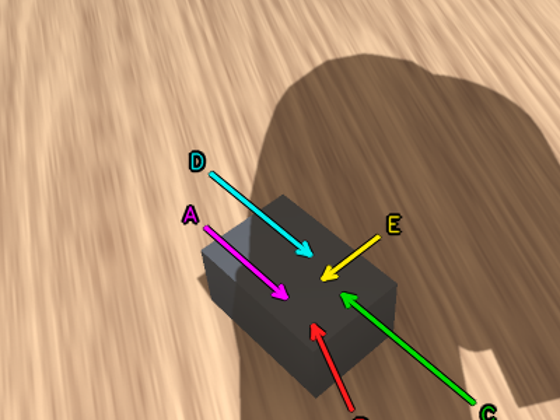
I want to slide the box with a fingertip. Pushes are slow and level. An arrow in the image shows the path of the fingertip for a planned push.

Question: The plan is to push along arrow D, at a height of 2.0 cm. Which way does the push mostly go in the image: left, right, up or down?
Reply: right

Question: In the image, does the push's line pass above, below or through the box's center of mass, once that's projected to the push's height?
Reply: Above it

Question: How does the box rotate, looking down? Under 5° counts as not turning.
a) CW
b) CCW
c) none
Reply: a
